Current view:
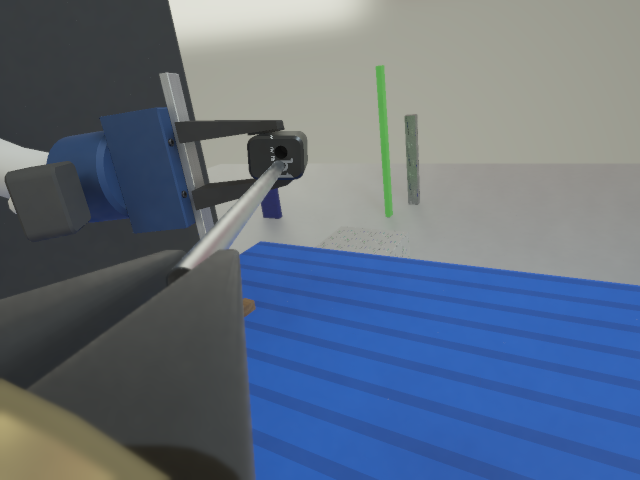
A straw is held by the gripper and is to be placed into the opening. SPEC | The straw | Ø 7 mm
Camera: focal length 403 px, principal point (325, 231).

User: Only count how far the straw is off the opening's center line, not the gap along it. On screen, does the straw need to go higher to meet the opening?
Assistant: Yes
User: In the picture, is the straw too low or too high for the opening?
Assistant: It's too low in the picture.
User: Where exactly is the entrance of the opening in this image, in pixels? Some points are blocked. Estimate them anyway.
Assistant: (281, 152)
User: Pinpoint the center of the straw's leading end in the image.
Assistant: (278, 166)
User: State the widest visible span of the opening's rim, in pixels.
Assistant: 13
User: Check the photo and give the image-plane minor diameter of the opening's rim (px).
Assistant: 13
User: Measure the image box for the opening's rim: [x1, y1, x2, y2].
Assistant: [274, 145, 287, 158]
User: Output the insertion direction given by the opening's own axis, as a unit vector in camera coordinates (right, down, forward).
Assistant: [0.01, -0.31, 0.95]
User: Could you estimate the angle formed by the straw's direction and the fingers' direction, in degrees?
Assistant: 0
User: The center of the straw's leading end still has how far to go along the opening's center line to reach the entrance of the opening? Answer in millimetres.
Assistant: Hard to tell from nearly end-on: roughly 6 to 32 mm. A side view would settle it.
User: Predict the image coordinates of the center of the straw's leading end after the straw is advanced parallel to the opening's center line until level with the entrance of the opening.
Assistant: (280, 163)
